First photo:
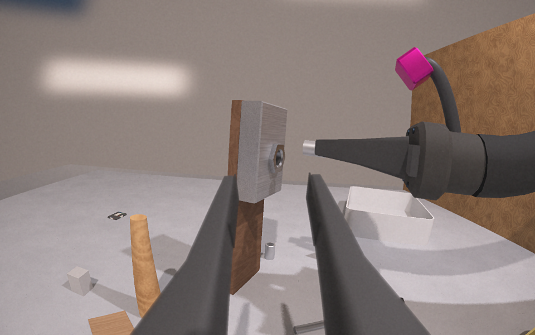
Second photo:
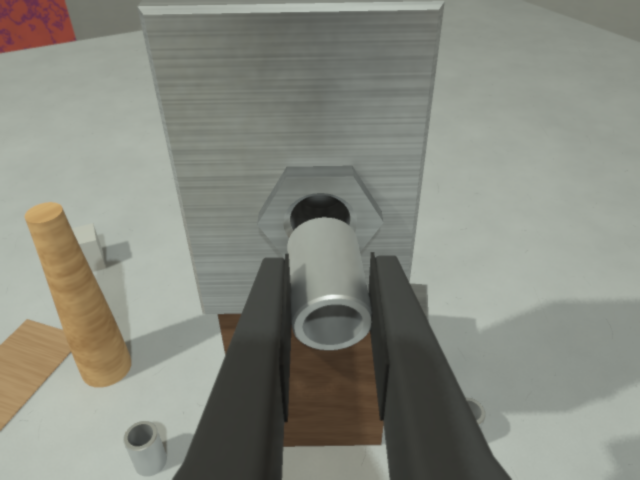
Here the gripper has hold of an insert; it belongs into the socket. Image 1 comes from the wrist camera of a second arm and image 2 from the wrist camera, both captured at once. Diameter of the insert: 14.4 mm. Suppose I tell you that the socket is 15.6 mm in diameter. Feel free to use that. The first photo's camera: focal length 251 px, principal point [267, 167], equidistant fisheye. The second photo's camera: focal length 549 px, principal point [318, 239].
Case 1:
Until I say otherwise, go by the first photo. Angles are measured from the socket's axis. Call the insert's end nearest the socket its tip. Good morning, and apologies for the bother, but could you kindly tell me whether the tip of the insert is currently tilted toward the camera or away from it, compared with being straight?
Toward

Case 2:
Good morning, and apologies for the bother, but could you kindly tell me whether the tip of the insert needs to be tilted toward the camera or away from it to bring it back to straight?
Away

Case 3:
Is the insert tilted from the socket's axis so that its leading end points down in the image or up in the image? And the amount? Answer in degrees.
up, 1°

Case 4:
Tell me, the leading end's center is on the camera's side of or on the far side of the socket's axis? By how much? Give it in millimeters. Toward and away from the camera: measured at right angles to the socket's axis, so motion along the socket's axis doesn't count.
camera's side, 0.8 mm
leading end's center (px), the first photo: [304, 147]
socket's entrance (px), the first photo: [279, 158]
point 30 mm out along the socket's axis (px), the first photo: [308, 161]
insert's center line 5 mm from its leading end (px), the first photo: [309, 148]
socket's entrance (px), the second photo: [320, 223]
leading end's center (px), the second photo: [322, 245]
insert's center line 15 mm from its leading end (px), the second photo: [329, 298]
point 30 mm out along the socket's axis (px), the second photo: [322, 309]
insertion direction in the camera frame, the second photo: [-0.01, -0.63, 0.78]
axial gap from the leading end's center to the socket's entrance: 24.5 mm
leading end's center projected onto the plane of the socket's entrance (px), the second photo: [321, 180]
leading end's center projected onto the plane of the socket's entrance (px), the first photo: [280, 145]

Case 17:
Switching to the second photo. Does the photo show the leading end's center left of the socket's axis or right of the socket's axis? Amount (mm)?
right, 0.4 mm

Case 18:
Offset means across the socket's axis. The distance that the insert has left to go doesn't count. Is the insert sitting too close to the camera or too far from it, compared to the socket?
Too close

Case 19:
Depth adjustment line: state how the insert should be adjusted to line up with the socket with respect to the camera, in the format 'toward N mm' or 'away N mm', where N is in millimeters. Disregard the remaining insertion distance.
away 13.1 mm
